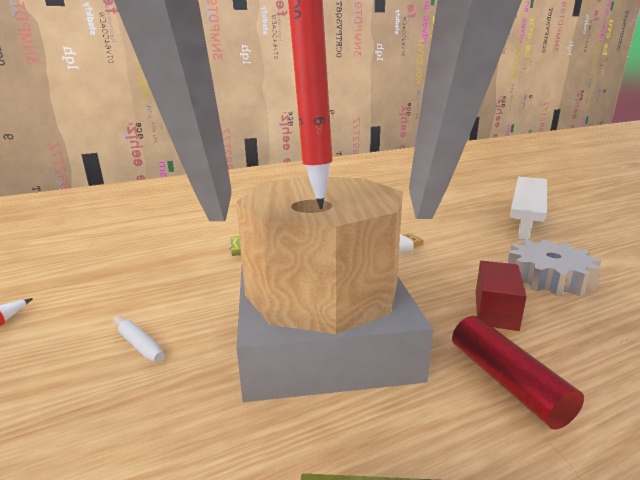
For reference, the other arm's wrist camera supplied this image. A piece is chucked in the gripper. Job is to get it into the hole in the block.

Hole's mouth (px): x=311, y=205
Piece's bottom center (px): x=321, y=208
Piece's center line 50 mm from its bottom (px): x=311, y=82
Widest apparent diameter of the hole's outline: 42 px
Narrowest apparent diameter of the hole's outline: 13 px
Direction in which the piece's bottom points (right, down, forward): [0.08, 0.93, 0.36]
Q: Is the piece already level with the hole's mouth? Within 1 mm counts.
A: Yes
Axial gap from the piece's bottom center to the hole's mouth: 0 mm
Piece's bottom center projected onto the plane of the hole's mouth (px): x=321, y=209
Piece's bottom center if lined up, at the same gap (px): x=311, y=205
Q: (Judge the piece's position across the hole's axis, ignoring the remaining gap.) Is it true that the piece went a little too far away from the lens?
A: No
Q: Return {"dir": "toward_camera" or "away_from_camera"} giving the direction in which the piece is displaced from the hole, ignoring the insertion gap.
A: {"dir": "toward_camera"}
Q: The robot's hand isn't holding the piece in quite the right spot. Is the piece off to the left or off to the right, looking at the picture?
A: It's off to the right.
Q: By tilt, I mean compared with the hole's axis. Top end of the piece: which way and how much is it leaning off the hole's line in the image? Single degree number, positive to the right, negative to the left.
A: -3°
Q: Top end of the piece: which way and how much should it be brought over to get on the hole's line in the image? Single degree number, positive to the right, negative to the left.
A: 3°
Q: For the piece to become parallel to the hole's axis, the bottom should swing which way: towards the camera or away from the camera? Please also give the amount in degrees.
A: Away, 1°
